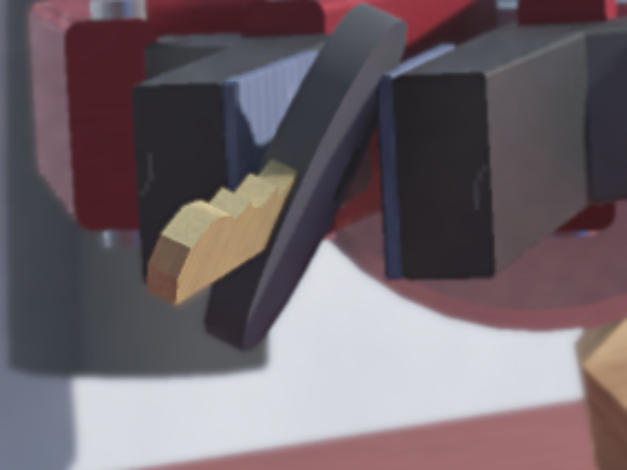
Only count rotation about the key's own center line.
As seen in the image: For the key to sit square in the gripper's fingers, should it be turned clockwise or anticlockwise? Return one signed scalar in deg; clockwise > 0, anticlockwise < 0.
-27
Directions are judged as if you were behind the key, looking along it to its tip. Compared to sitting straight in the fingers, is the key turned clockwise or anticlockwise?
Anticlockwise
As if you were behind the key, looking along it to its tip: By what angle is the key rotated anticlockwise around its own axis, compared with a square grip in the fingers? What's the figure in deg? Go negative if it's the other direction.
27
